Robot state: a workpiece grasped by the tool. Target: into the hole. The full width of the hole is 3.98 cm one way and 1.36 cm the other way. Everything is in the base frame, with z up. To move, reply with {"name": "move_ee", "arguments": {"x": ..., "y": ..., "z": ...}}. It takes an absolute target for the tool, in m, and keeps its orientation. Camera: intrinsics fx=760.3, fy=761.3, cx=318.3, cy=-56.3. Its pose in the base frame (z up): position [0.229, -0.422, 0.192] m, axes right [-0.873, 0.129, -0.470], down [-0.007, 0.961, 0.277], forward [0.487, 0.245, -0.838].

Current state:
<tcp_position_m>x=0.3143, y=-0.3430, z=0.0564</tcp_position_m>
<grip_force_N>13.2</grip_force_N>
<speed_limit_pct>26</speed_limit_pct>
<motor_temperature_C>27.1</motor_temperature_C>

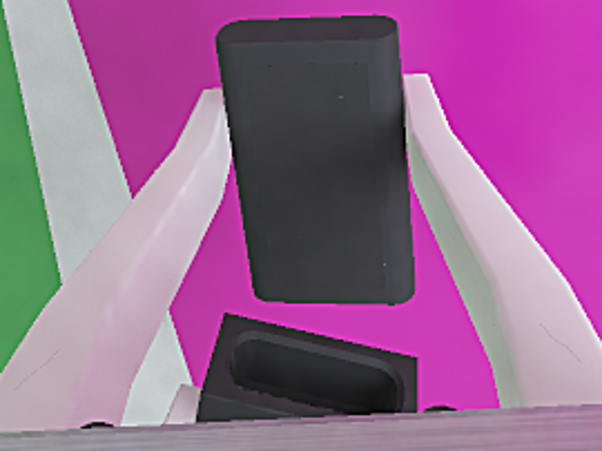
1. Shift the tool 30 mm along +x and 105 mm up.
{"name": "move_ee", "arguments": {"x": 0.3443, "y": -0.3430, "z": 0.1614}}
